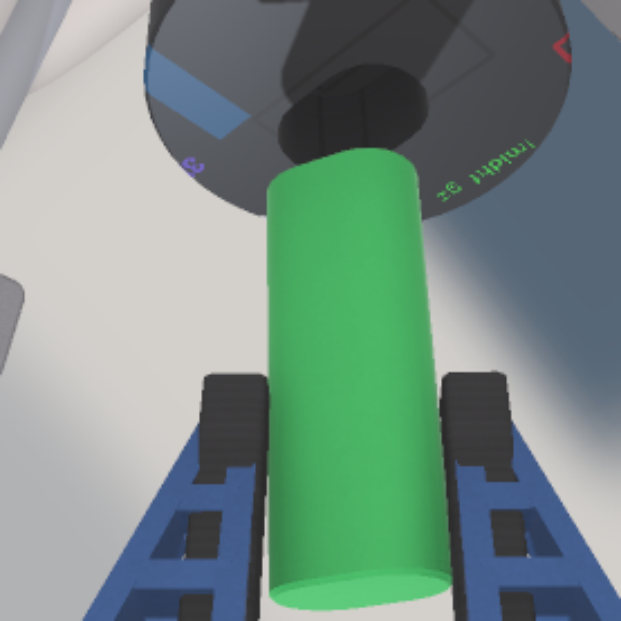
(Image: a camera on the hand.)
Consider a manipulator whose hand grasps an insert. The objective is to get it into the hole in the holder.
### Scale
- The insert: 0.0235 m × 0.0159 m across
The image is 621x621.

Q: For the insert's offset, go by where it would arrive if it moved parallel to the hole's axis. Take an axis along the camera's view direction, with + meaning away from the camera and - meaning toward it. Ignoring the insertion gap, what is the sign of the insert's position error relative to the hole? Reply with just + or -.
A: -

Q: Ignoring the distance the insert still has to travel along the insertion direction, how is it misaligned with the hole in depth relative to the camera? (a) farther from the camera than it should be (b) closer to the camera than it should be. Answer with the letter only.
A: b

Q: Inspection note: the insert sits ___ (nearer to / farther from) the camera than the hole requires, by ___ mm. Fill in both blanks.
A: Nearer to, 2.4 mm

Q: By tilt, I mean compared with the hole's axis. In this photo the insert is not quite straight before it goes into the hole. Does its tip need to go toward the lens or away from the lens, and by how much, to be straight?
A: Away from the lens, 8°

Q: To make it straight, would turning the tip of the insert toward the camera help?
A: No

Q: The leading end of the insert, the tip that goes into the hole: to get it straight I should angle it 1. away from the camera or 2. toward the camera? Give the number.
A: 1

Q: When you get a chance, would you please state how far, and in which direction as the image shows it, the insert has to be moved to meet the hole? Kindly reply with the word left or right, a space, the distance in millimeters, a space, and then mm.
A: right 2.4 mm

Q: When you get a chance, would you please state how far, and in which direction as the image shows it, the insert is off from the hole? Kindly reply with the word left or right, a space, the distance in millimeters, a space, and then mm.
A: left 2.4 mm

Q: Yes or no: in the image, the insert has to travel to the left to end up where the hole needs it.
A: No

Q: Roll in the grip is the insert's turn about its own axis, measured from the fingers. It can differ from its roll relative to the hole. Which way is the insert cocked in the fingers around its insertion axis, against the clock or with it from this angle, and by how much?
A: Against the clock, 25°

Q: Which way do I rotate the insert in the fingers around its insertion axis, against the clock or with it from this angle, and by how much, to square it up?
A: With the clock, 25°

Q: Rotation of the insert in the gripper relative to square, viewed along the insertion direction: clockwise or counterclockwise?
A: Counterclockwise

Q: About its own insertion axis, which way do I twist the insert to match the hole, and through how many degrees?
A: Counterclockwise, through 18 degrees.

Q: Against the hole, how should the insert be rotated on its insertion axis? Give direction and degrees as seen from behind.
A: Anticlockwise 18°
